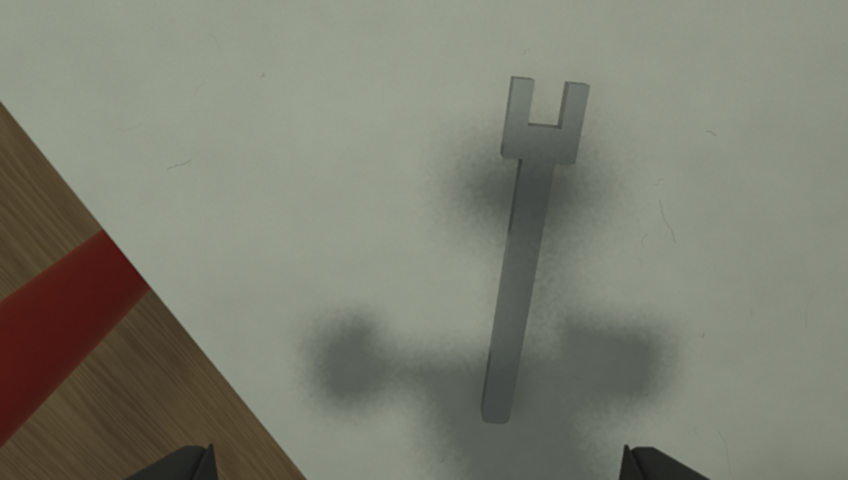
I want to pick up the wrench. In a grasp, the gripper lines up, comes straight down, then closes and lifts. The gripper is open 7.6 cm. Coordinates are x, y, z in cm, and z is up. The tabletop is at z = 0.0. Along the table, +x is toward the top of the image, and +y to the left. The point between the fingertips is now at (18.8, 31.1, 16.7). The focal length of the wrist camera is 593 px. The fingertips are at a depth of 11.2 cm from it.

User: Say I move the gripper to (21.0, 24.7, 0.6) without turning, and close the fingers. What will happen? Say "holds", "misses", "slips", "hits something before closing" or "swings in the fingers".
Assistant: holds

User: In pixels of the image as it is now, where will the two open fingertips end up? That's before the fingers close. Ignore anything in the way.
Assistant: (481, 155) and (658, 156)

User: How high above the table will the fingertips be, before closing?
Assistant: 0.6 cm
